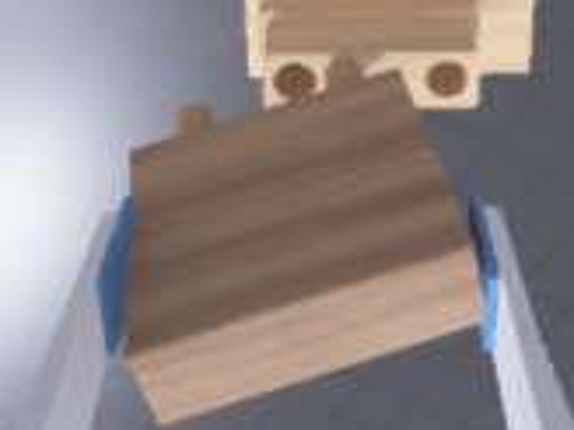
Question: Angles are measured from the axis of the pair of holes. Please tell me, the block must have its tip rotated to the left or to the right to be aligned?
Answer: To the right.
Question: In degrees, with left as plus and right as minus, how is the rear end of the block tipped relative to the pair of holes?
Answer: -10°
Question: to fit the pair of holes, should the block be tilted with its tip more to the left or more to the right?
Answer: right
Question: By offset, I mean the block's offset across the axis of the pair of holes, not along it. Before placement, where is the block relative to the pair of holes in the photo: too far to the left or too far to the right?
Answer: It's too far to the left.
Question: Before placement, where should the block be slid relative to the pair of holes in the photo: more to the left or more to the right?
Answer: It should be slid more to the right.
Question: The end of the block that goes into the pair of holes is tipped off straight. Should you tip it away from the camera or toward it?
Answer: away
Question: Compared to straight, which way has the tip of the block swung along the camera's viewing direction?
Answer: Toward the camera
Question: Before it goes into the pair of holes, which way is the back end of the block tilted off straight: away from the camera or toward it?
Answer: The back end is tilted 4° away from the camera.
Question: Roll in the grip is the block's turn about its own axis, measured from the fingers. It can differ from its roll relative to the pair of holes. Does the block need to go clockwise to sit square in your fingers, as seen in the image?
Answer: Yes
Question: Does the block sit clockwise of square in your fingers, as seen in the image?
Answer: No
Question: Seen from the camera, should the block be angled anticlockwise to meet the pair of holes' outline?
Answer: No
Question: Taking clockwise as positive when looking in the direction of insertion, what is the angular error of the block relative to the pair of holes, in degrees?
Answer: -14°
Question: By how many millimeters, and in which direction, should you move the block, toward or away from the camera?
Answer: 1.6 mm toward the camera
